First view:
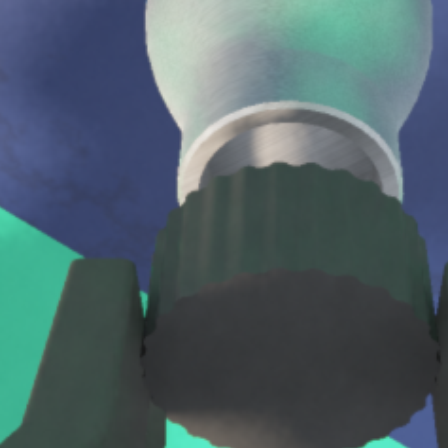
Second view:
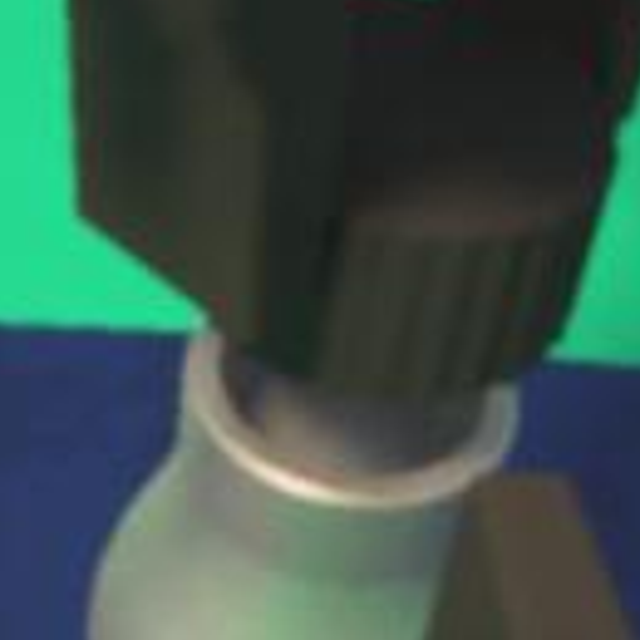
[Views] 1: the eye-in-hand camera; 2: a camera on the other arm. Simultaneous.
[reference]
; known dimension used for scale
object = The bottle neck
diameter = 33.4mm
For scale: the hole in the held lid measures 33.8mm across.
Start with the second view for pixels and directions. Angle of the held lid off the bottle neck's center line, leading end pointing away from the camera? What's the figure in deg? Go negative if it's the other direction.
0

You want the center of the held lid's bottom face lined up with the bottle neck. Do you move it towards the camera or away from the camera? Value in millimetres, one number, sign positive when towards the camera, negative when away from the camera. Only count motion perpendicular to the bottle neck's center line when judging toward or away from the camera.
0.1
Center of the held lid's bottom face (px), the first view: (291, 271)
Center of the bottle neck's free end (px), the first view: (290, 199)
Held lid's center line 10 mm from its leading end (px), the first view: (291, 324)
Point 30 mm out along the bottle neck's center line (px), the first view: (291, 354)
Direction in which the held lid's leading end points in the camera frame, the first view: [-0.03, -0.78, 0.62]
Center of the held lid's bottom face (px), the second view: (376, 259)
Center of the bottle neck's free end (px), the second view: (354, 373)
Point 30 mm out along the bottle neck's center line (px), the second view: (402, 133)
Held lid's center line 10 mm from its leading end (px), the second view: (392, 175)
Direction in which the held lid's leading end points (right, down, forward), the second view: [-0.02, 0.56, 0.83]
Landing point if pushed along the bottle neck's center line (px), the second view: (353, 372)
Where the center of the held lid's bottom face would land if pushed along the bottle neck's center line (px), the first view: (290, 198)
